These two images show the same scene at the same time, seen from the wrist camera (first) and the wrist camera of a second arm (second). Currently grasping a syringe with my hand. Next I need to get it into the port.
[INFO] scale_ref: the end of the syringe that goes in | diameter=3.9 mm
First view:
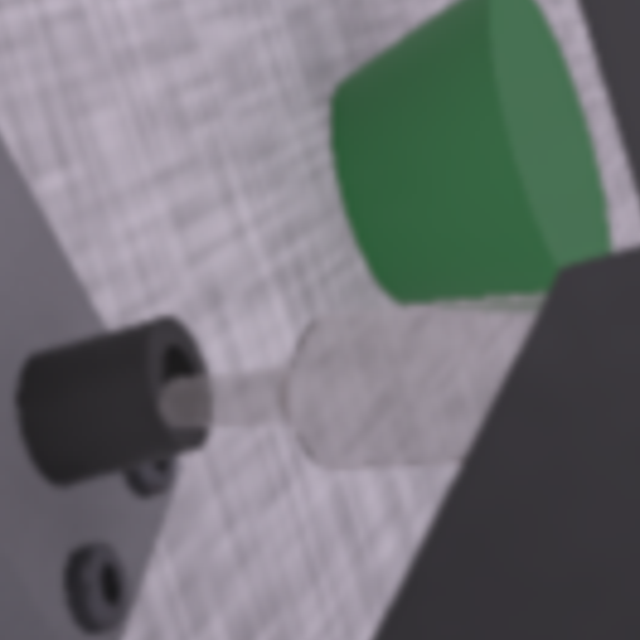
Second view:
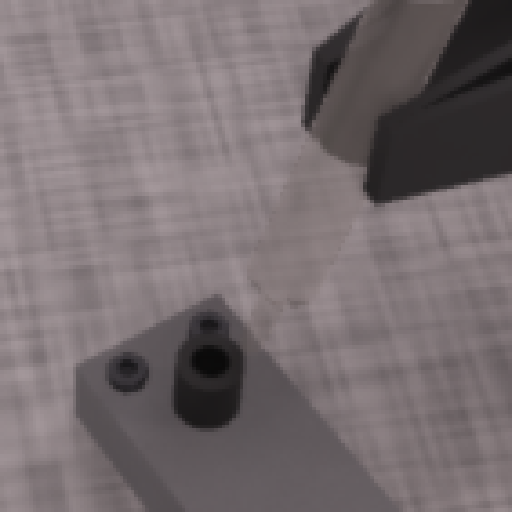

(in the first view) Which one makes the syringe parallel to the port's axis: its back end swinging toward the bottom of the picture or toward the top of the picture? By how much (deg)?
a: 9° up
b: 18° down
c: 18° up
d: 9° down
a

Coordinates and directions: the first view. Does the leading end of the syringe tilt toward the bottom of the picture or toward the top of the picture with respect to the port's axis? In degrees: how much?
up, 9°

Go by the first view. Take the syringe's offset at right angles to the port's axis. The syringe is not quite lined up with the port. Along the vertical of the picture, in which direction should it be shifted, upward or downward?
Upward

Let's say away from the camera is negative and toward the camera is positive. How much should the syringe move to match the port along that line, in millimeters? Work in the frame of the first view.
-5.4 mm

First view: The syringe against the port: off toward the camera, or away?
toward the camera

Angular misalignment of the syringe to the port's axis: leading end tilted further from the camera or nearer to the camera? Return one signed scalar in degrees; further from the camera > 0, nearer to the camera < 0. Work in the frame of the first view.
+16
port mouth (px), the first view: [181, 382]
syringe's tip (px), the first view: [176, 403]
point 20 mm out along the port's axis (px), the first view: [447, 306]
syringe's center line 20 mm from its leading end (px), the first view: [426, 384]
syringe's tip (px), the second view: [249, 346]
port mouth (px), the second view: [210, 361]
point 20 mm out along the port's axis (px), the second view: [220, 270]
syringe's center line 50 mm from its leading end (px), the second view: [393, 52]
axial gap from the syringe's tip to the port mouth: 1.7 mm
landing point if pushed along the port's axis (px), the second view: [248, 353]
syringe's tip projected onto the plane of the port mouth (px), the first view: [153, 409]
